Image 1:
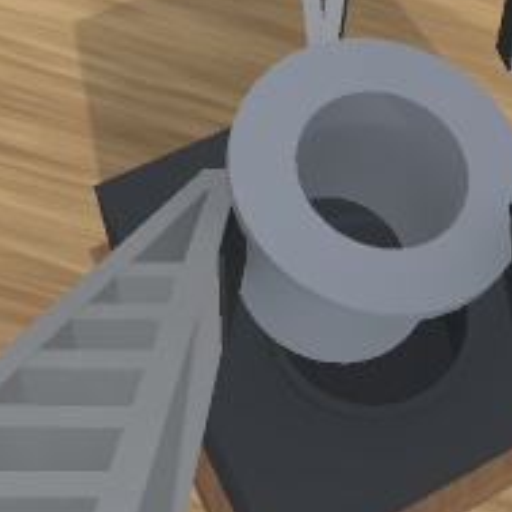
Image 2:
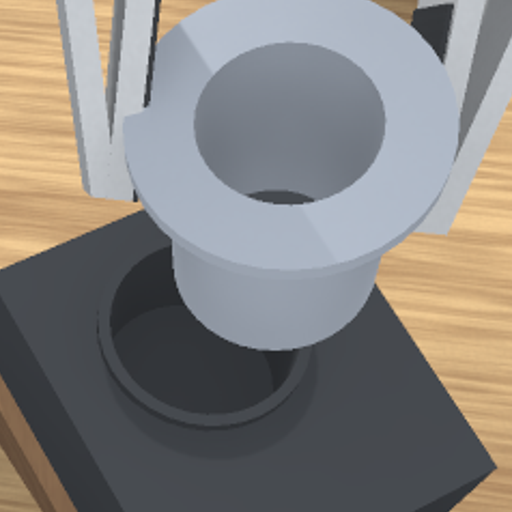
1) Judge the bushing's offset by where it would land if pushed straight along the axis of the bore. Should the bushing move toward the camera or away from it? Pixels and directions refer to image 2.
toward
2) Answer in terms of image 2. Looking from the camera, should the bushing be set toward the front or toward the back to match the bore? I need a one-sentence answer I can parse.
It should be set toward the front.
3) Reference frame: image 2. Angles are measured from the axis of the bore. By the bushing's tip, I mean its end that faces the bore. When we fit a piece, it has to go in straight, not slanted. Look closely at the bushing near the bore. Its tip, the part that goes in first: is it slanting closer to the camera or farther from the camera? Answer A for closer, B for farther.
B
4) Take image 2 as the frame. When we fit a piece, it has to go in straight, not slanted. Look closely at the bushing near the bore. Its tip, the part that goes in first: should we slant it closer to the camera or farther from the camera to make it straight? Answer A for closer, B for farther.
A
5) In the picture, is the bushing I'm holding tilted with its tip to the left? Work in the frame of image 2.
No
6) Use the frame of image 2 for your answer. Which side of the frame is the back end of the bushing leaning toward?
Left
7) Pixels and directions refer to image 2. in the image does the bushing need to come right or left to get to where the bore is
left
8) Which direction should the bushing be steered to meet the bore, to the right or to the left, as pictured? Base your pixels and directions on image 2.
It should be steered to the left.
